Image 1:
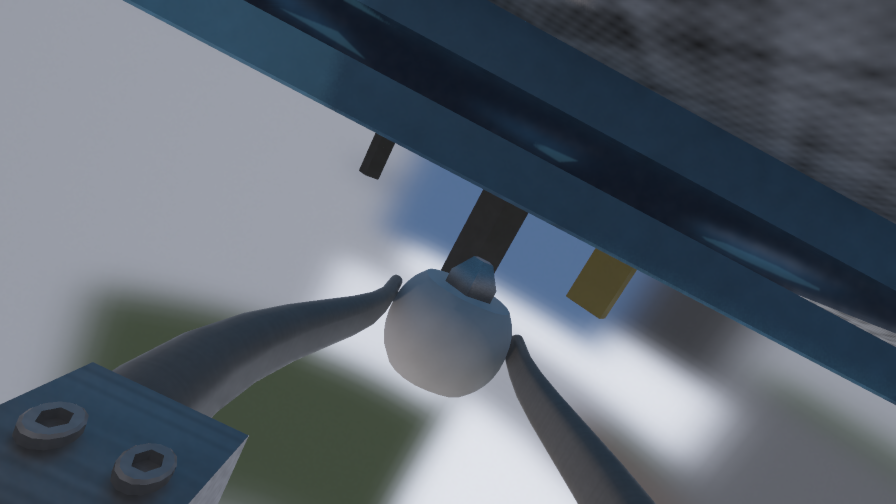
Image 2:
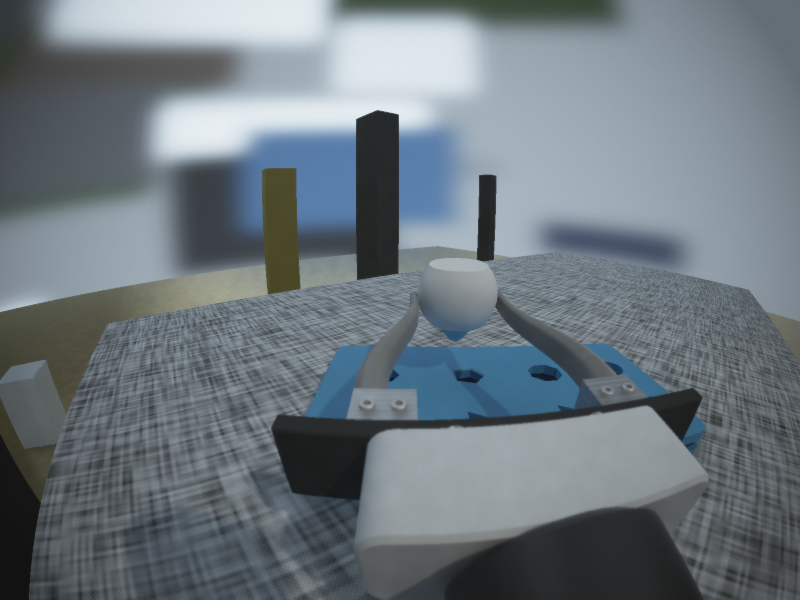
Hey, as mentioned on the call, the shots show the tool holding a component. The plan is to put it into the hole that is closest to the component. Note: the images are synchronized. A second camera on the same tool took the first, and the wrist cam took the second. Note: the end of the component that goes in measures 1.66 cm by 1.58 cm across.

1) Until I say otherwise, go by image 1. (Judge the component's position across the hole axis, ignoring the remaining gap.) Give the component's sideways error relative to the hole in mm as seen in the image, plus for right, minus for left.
+10 mm
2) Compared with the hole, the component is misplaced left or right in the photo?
Right
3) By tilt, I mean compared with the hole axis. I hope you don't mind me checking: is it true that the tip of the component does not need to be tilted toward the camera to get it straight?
No
